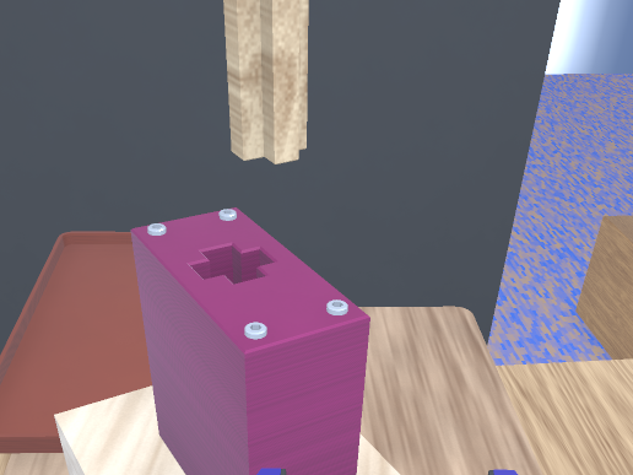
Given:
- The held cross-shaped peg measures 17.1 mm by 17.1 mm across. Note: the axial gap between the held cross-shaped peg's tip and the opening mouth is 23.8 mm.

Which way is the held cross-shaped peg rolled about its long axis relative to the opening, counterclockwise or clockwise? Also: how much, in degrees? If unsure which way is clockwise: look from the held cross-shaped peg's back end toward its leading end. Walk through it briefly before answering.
Across its leading end, its midline runs from x=237, y=157 to x=300, y=145
Matched to the opening, that would run from x=237, y=157 to x=300, y=145
So it's rolled about 0°
Answer: 0°
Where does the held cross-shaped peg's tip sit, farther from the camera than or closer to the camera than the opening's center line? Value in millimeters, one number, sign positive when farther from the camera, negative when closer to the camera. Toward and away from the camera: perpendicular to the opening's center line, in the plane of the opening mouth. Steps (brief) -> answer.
Leading end at x=269, y=151, opening at x=232, y=262
Gap along the axis ≈ 23.8 mm
Pushed straight in, it lands at x=270, y=243
Its miss has a component of 18.5 px farther from the camera
Scale that way ≈ 1.77 px/mm
Offset = 18.5 / 1.77 = 10.5 mm
Answer: 10.5
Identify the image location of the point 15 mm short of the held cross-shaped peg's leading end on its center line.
x=268, y=84
